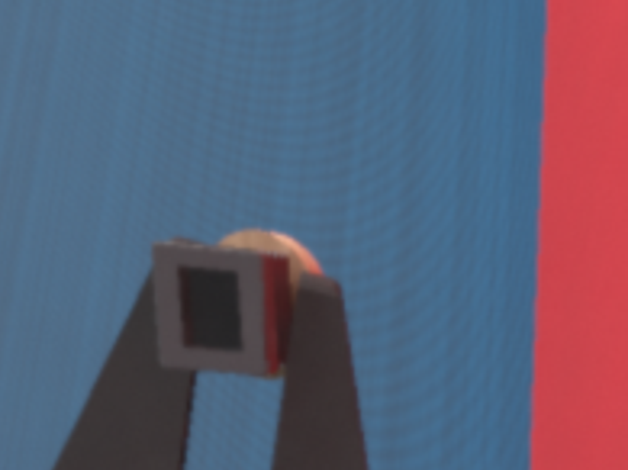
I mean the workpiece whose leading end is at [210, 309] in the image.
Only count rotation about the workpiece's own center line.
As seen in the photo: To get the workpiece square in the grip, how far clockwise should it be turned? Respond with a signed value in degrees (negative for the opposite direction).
10
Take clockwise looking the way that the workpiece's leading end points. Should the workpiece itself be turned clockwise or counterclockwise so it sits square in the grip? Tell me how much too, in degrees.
10 deg counterclockwise
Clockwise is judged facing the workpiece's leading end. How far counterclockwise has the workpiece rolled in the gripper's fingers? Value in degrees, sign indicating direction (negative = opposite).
10
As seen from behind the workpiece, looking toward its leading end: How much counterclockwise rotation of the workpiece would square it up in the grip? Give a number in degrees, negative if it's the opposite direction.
10
